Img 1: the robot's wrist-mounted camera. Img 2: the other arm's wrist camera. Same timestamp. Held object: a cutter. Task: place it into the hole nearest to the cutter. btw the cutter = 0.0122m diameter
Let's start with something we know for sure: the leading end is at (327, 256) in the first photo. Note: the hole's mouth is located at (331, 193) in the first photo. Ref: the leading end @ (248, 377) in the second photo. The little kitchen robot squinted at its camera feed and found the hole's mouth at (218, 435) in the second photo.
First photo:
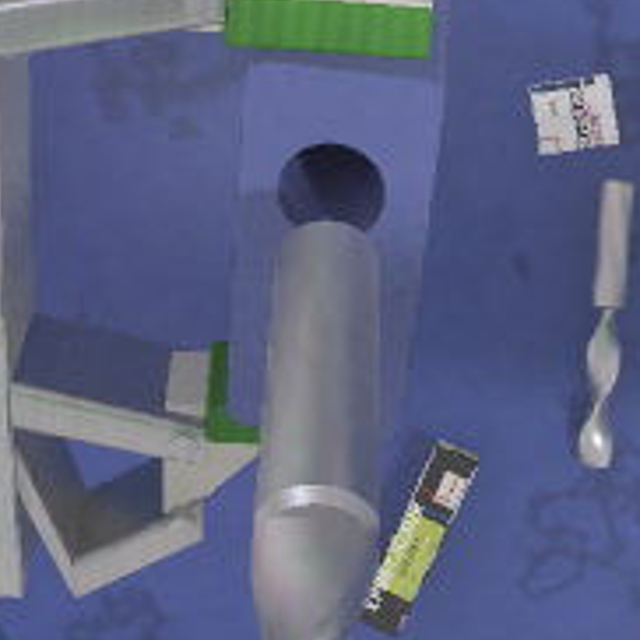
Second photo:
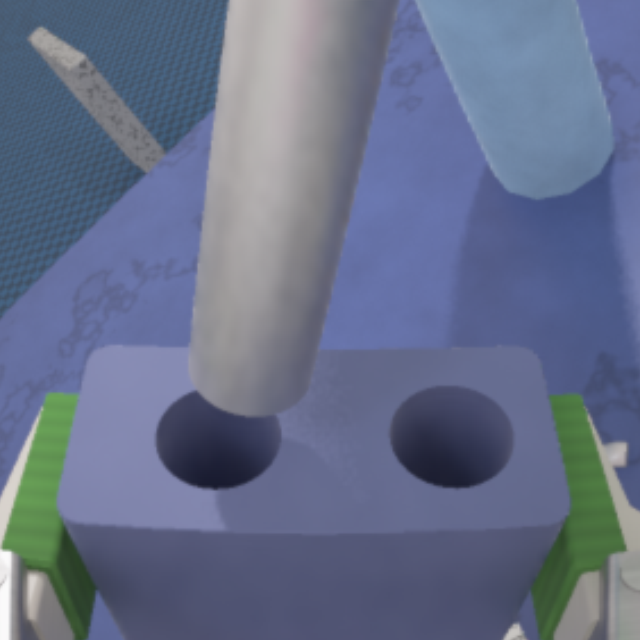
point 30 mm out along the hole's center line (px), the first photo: (304, 313)
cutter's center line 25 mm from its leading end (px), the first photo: (321, 399)
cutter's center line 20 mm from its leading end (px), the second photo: (275, 218)
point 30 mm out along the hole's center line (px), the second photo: (189, 230)
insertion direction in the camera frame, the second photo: [-0.01, 0.79, 0.61]
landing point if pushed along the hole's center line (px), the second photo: (253, 430)
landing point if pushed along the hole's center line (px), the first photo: (334, 221)

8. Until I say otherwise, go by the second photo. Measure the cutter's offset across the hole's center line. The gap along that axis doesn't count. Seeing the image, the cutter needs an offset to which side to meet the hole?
The left

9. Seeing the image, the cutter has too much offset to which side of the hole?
The right

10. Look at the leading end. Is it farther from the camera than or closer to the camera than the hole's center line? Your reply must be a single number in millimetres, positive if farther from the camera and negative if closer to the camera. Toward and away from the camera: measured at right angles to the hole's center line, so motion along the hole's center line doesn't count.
0.2

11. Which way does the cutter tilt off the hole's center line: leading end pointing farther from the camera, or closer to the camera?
closer

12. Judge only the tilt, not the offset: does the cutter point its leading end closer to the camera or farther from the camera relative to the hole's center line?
closer

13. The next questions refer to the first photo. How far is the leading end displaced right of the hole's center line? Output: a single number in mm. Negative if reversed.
1.2

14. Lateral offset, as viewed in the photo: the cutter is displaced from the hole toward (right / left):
Right
